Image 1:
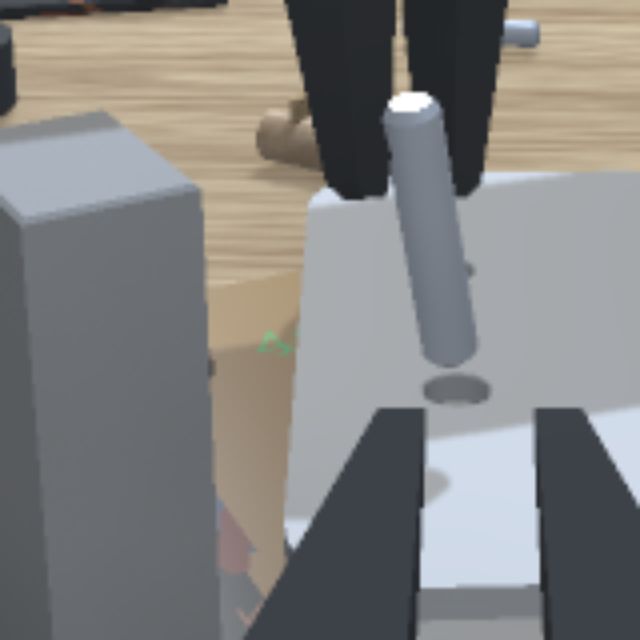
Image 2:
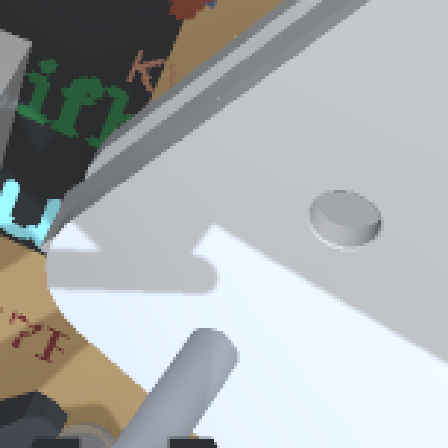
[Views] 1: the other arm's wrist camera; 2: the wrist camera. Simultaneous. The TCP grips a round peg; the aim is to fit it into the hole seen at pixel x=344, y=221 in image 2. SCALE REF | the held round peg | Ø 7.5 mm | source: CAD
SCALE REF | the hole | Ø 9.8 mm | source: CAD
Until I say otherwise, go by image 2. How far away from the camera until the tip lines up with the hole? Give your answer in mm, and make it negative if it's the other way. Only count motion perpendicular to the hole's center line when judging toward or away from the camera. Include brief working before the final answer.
Image 2: tip at [217, 343], hole at [344, 221]
Image 1: tip at [451, 356], hole at [457, 389]
Let g be the gap along the axis, d the offset away from image 2's camera, and s the offset to the right in image 2
s ≈ -11.5 mm
In image 2 it looks 20.9 mm out along the axis: 0.64 g + 0.77 d + 0.03 s = 20.9
In image 1 it looks 4.4 mm out along the axis: 0.88 g - 0.39 d + 0.27 s = 4.4
Solving: g = 15.2 mm, d = 15.0 mm
Answer: -15.0

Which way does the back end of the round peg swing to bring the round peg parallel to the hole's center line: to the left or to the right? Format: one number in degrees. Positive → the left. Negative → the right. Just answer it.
-12

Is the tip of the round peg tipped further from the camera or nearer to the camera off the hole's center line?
Nearer

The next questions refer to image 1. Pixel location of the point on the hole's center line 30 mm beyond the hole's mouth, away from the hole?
[458, 196]

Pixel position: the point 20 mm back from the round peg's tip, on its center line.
[430, 227]

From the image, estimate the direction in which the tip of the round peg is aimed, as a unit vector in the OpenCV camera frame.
[0.13, 0.88, 0.46]

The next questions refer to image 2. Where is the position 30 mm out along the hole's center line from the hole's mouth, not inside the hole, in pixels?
[302, 369]

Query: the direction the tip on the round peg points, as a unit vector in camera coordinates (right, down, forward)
[0.46, -0.53, 0.71]

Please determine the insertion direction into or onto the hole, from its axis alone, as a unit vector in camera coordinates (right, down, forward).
[0.27, -0.57, 0.77]

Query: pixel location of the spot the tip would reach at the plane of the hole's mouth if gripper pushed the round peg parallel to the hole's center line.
[241, 273]

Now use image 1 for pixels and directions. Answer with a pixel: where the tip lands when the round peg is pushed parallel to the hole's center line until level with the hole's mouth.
[451, 457]

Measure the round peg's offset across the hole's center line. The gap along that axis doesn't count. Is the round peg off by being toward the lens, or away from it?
Toward the lens, 19.0 mm.
